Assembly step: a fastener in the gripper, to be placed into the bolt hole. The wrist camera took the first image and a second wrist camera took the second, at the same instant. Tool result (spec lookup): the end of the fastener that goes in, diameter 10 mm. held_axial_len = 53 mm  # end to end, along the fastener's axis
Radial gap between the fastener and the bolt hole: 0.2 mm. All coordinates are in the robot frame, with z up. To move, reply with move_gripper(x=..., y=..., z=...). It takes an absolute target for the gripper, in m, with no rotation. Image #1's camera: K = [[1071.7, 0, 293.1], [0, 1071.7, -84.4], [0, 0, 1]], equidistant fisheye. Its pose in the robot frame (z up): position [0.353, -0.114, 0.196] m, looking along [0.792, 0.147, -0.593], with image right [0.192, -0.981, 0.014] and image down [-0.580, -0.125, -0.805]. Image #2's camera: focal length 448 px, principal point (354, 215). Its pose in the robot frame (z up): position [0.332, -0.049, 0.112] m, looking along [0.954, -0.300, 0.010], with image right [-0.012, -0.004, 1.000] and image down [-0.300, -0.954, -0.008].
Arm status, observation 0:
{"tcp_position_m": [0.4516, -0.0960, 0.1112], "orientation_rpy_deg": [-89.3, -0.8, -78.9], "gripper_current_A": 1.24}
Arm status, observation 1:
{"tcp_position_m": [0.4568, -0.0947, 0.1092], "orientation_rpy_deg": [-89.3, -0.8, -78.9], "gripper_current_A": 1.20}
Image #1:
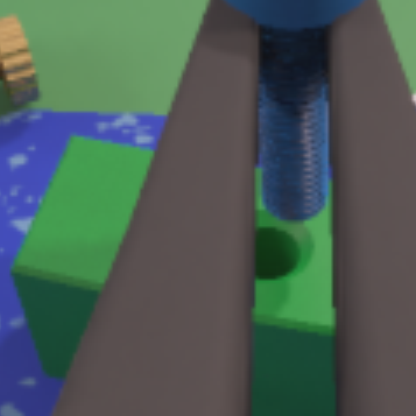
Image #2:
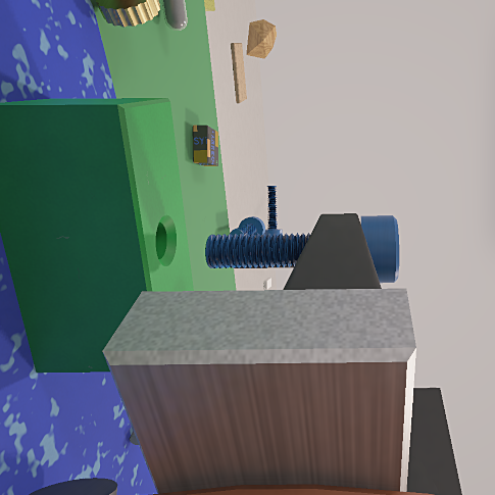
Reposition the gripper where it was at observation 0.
move_gripper(x=0.4516, y=-0.0960, z=0.1112)
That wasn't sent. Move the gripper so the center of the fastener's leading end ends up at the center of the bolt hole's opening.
move_gripper(x=0.4554, y=-0.0909, z=0.0978)
